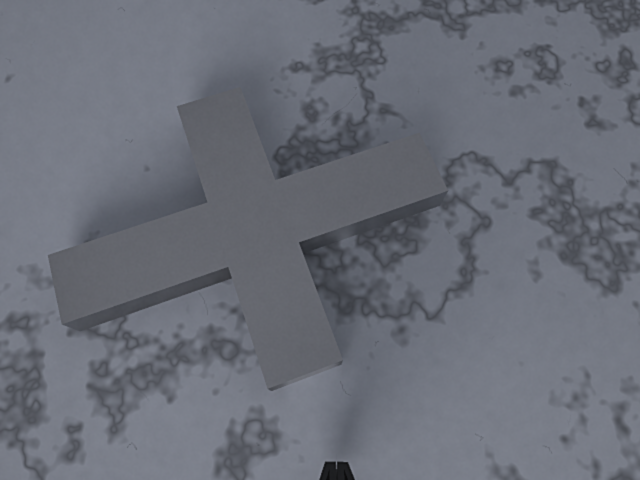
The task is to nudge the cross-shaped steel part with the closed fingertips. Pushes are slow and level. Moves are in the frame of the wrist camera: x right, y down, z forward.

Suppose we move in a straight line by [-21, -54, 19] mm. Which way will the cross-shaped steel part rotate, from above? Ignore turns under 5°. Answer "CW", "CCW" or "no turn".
no turn

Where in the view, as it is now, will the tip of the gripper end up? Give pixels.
[264, 264]

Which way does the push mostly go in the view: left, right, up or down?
up

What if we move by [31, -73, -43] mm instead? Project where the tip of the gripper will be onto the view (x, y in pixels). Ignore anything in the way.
[514, 177]
